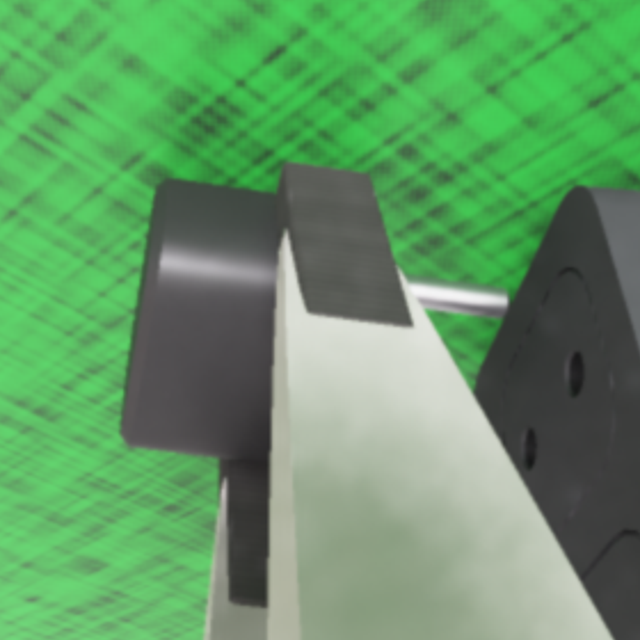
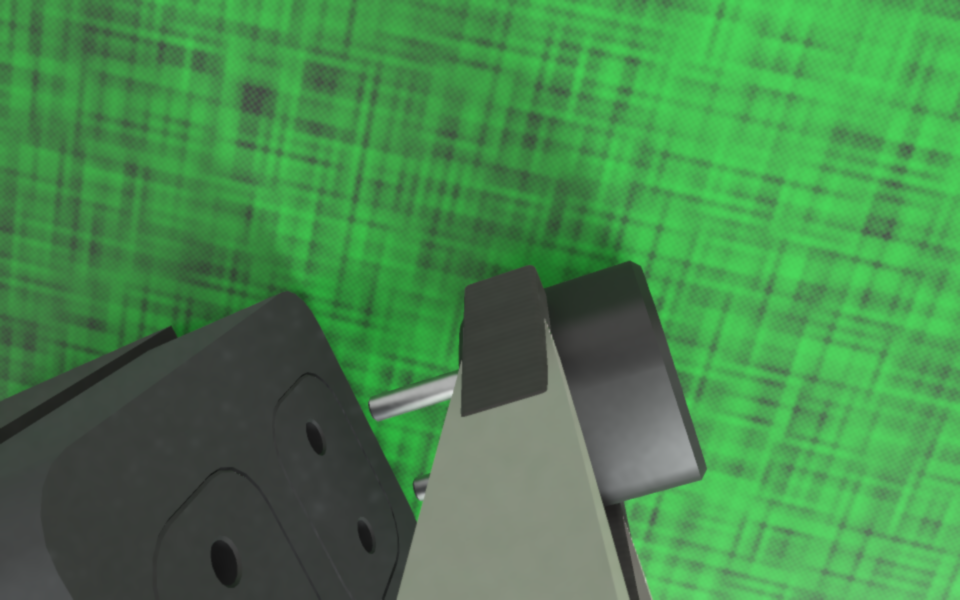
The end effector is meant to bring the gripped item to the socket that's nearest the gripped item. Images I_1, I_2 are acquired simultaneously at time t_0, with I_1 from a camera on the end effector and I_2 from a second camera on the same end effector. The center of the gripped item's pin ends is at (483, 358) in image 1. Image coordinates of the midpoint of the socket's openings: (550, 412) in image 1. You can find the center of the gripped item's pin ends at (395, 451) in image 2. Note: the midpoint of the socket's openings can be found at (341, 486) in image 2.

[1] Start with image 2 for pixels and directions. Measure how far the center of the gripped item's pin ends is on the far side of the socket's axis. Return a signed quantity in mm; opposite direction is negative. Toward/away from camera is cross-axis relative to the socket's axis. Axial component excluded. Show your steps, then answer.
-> Image 2: tip at (395, 451), socket at (341, 486)
Image 1: tip at (483, 358), socket at (550, 412)
Let g be the gap along the axis, d the offset away from image 2's camera, and s the offset downward in image 2
s ≈ -2.4 mm
In image 2 it looks 10.4 mm out along the axis: 0.91 g + 0.41 d = 10.4
In image 1 it looks -6.7 mm across the axis (down is positive): -0.97 d - 0.26 s = -6.7
Solving: g = 8.0 mm, d = 7.6 mm
=> 7.6

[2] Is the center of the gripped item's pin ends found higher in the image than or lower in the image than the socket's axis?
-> higher

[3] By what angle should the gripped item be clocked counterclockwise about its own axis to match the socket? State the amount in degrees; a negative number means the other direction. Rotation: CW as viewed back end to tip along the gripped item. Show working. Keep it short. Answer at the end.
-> Across its tip, its midline runs from (367, 400) to (420, 498)
Matched to the socket, that would run from (370, 390) to (418, 509)
So it's rolled about 17° counterclockwise
=> -17

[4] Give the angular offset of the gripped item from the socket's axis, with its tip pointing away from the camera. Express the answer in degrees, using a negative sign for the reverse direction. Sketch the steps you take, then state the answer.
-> Tip at (395, 451)
30 mm back along its center line: (560, 401)
If it were straight, that would be at (555, 389)
The difference has a component of 0.7 px away from the camera
At about 0.89 px/mm, that's 0.7 / 0.89 = 0.8 mm
Its back end leans asin(0.8 / 30) = 2° that way, so its tip points towards the camera
=> -2
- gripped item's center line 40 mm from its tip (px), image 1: (204, 320)
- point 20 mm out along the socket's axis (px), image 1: (404, 399)
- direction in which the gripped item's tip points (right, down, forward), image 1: [0.99, 0.14, 0.08]
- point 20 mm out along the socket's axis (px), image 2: (450, 445)
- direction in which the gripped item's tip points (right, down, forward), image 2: [-0.94, 0.31, 0.18]
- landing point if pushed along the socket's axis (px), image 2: (354, 466)
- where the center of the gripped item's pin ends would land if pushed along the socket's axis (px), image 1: (540, 362)

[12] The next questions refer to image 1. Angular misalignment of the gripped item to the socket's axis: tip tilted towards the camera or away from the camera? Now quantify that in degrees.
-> away, 4°

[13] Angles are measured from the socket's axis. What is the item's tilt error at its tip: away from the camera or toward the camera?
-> The tip is off by 4° away from the camera.
